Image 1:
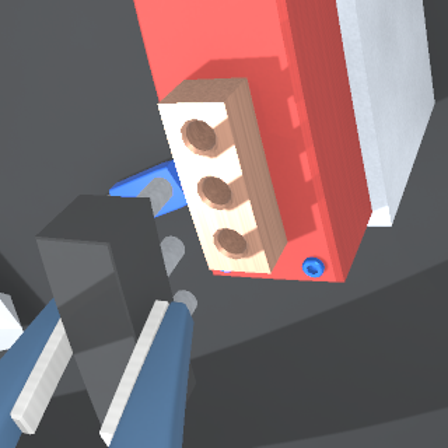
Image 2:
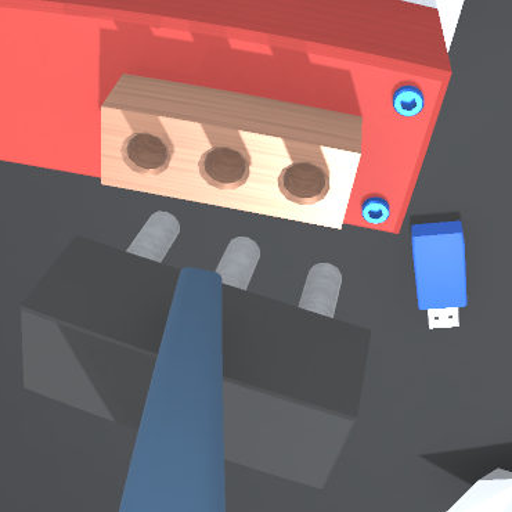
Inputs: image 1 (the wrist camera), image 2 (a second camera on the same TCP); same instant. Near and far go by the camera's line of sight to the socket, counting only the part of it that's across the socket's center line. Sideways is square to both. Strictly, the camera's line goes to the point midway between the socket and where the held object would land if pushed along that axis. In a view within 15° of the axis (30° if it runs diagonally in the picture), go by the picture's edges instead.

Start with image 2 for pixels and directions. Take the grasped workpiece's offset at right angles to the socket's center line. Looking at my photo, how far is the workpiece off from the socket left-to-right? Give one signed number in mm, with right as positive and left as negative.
+5.9 mm

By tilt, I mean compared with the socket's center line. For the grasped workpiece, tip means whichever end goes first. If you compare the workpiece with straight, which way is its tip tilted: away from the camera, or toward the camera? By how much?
Away from the camera, 6 degrees

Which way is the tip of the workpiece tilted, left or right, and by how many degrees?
Right, 7 degrees

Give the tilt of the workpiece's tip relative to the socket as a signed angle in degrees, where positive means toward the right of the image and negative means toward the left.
+7°

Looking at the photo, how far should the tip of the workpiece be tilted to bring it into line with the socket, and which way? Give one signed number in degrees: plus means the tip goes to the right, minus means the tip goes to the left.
-7°

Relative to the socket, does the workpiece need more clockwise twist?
No.

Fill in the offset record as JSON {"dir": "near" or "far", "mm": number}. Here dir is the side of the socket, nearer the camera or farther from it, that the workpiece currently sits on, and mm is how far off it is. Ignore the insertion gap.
{"dir": "far", "mm": 5.2}

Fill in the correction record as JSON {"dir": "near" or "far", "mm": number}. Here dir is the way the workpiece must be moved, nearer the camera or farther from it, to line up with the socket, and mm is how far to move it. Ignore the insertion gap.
{"dir": "near", "mm": 5.2}

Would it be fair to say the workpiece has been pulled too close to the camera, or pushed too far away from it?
pushed
